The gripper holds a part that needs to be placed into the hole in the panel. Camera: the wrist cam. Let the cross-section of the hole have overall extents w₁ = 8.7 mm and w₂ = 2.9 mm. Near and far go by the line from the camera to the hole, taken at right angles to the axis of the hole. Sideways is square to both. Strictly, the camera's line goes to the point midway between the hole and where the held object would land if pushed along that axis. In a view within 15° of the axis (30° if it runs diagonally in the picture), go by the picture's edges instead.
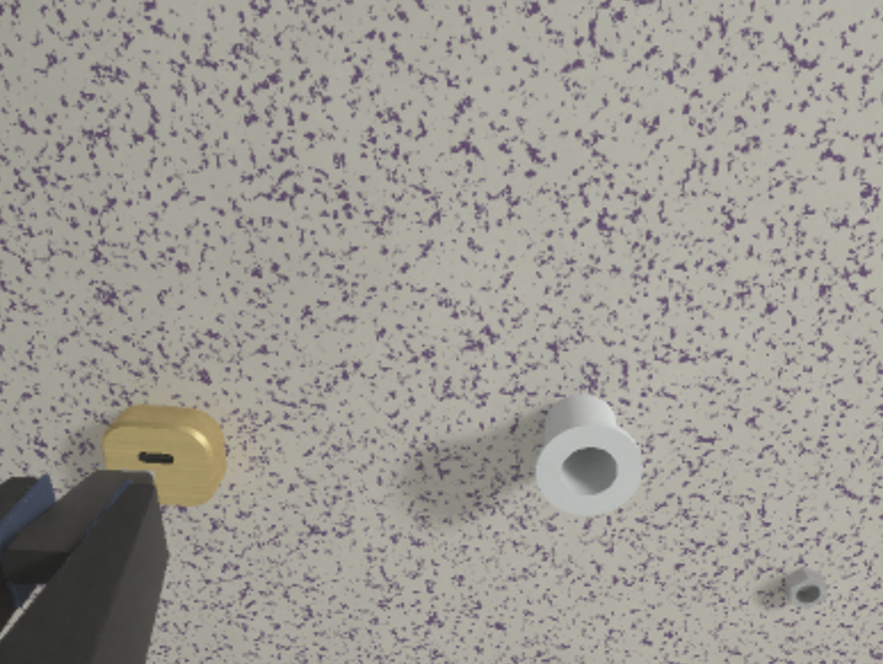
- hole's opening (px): (155, 458)
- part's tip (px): (136, 474)
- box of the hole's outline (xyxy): [137, 452, 174, 464]
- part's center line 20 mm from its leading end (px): (98, 509)
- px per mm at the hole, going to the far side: 3.4
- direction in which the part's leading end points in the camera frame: [-0.07, -0.29, 0.95]
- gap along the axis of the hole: 21.1 mm
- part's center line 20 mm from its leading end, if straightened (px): (93, 530)
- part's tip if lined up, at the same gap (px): (119, 507)
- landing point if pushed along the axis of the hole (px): (171, 427)
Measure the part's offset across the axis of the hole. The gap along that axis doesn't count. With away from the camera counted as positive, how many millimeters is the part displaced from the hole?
-10.1 mm
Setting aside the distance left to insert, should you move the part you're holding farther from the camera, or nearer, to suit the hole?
Farther
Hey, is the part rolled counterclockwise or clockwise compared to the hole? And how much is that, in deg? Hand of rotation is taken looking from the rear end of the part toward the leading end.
1 deg counterclockwise
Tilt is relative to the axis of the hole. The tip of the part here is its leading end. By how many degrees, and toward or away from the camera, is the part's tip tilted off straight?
13 degrees, away from the camera.
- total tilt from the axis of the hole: 14 deg
